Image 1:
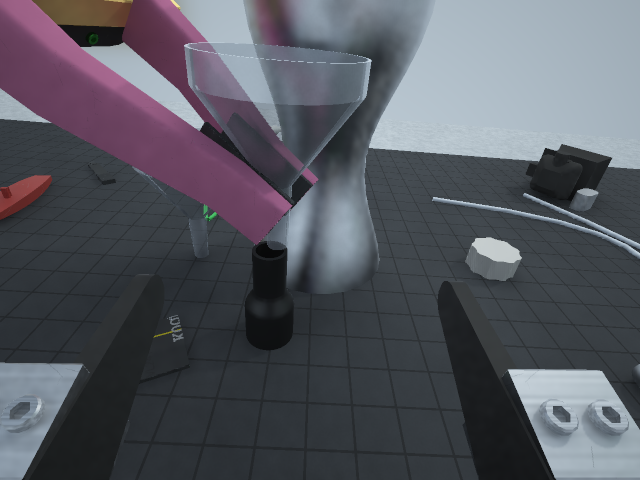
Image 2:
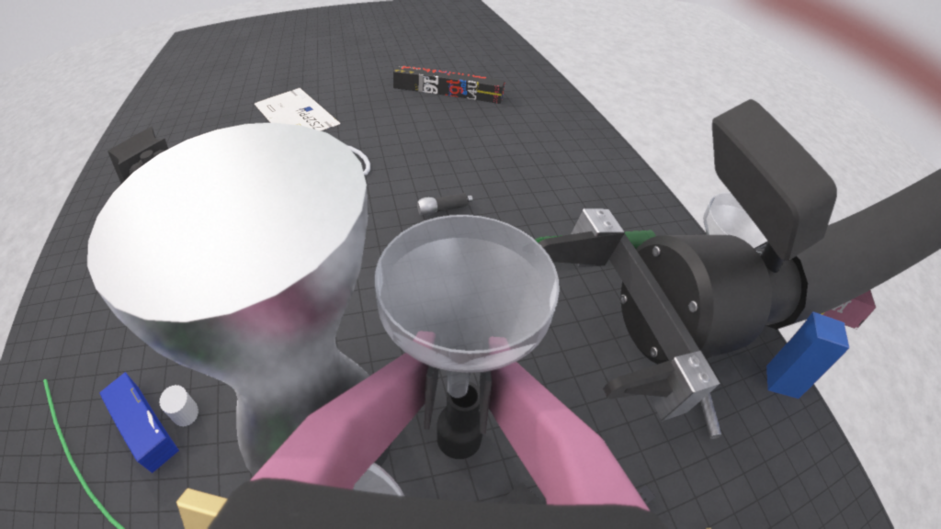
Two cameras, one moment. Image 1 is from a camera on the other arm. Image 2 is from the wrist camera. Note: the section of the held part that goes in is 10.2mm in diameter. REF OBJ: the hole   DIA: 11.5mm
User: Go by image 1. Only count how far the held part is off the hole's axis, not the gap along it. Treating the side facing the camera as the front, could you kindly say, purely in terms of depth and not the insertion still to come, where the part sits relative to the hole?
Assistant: Behind it

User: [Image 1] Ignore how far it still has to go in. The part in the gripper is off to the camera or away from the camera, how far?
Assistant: Away from the camera, 2.0 mm.

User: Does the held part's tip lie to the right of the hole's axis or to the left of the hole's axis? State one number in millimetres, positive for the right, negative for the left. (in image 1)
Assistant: 3.2

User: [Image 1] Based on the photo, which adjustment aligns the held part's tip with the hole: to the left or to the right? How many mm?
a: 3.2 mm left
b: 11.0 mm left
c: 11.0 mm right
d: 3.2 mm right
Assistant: a
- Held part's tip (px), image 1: (277, 244)
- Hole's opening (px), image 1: (269, 250)
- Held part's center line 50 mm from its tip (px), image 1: (279, 121)
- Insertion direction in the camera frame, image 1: [-0.08, 0.85, 0.53]
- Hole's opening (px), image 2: (464, 395)
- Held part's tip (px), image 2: (457, 389)
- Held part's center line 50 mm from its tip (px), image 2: (463, 317)
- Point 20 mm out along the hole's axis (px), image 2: (467, 371)
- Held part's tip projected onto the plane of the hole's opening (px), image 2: (457, 390)
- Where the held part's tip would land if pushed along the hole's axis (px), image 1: (277, 247)

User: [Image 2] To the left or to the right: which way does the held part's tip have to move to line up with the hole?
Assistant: Right

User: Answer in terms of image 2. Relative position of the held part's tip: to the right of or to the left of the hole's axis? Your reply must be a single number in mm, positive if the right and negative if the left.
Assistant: -3.2
